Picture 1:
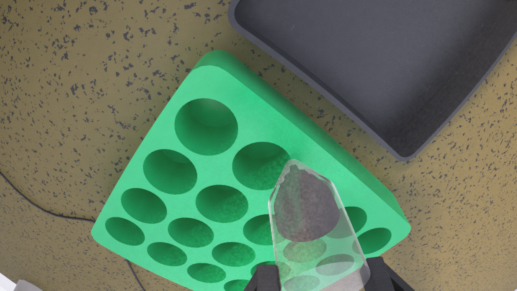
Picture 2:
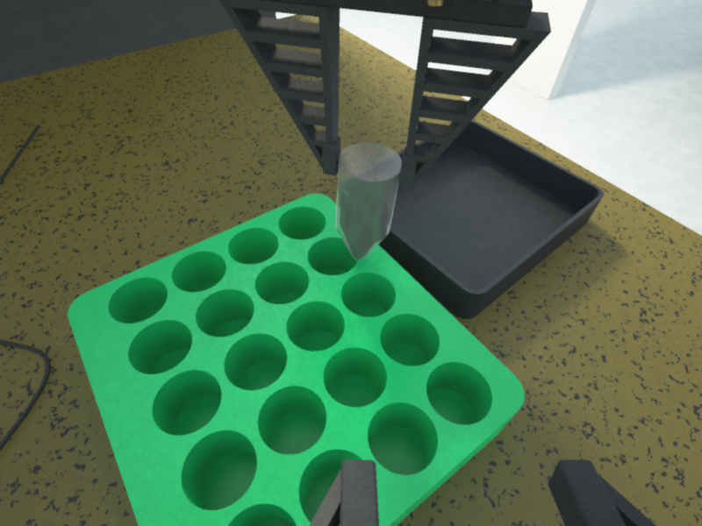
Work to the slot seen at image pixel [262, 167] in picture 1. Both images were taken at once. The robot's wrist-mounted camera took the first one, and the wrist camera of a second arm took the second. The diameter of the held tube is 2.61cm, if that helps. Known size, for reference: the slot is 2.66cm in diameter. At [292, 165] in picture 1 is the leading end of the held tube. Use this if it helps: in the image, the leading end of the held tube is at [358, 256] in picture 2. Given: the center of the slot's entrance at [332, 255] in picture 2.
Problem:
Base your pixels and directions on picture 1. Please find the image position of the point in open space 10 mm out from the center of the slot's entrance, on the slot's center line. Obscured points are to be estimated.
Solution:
[262, 181]
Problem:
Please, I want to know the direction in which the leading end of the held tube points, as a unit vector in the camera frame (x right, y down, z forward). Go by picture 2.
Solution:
[-0.07, 0.64, 0.77]
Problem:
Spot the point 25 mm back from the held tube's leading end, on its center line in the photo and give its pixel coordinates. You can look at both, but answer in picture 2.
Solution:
[363, 221]
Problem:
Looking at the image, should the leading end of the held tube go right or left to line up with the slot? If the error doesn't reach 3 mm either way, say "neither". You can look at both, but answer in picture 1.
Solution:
left
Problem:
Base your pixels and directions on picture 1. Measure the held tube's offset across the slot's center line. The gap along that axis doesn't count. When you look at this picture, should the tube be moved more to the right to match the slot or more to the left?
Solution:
left
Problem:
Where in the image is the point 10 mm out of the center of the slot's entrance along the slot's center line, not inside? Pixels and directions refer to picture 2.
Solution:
[332, 242]
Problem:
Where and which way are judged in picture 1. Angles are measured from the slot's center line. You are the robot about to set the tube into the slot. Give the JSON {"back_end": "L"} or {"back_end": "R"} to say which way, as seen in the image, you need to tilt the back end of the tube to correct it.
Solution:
{"back_end": "L"}
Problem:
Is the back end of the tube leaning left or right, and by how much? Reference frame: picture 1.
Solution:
Right, 3°
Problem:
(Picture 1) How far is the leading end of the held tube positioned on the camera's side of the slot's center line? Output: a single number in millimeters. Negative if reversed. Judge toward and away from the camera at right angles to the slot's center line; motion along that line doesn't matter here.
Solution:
0.1
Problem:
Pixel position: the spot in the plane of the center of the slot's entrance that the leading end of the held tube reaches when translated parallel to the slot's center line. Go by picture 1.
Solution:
[292, 163]
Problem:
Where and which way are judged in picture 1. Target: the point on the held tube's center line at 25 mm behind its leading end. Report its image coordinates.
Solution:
[304, 204]
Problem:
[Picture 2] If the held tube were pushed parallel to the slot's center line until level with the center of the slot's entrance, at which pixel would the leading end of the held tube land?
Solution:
[358, 257]
